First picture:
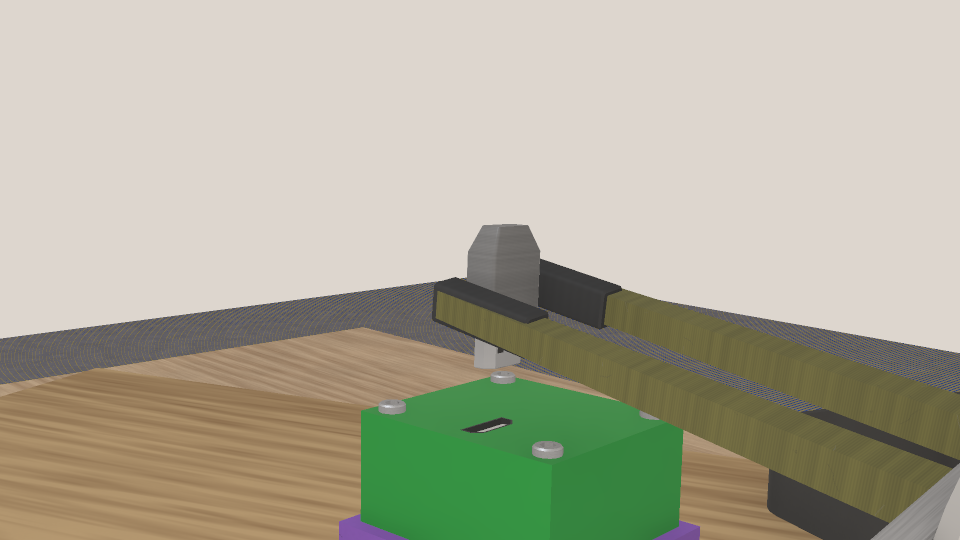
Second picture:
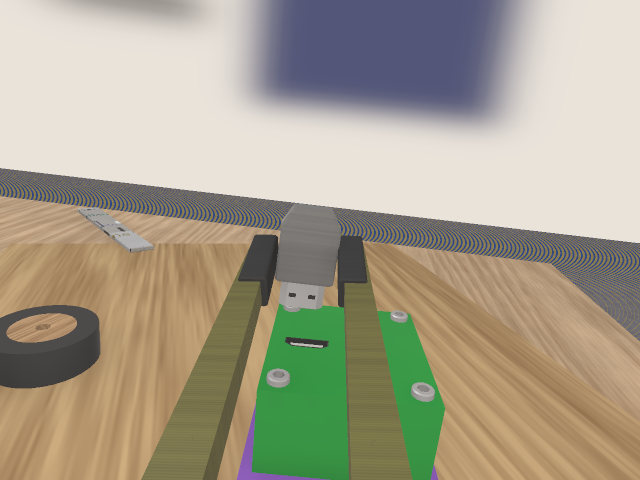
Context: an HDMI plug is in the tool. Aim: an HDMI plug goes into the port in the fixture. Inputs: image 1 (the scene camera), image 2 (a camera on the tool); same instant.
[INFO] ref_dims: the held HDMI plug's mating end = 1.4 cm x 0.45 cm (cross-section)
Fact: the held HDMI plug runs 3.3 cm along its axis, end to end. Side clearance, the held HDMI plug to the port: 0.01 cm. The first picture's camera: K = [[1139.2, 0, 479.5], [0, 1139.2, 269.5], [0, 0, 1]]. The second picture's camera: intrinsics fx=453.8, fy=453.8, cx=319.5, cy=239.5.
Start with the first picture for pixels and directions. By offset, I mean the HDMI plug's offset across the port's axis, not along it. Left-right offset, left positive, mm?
-2.1 mm
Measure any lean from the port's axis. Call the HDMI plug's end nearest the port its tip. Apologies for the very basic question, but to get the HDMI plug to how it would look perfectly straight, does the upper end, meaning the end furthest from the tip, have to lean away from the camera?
No
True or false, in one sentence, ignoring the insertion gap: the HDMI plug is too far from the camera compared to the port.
False, it is not too far from the camera.
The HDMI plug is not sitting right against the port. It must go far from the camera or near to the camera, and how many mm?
Far from the camera, by 6.1 mm.
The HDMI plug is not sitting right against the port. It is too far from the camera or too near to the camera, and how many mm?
Too near to the camera, by 6.1 mm.
